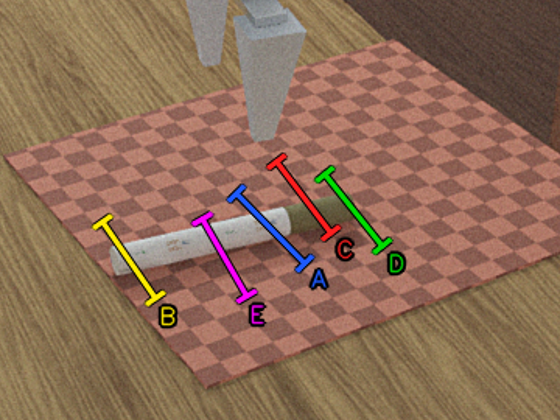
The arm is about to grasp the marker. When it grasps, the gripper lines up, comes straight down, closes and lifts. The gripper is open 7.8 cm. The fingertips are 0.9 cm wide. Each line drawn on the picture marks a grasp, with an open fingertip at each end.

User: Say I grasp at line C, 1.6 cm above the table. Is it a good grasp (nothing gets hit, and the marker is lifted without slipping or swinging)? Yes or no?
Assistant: No
